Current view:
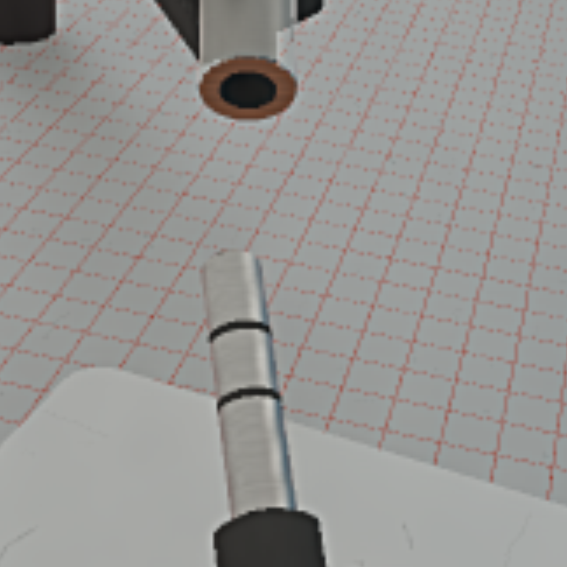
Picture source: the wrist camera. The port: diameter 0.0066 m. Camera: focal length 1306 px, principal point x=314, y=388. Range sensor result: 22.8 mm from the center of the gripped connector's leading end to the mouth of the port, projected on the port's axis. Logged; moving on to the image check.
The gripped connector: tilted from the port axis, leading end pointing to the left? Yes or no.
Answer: Yes
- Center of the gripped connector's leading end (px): x=230, y=261
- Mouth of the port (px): x=248, y=90
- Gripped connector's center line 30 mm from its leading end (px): x=266, y=530
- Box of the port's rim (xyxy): [218, 71, 277, 108]
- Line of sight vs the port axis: 51°
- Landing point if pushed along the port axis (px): x=230, y=85
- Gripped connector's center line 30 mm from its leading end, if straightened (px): x=229, y=535
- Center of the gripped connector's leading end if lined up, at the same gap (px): x=248, y=265
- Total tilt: 7°
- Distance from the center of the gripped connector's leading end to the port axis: 2.1 mm
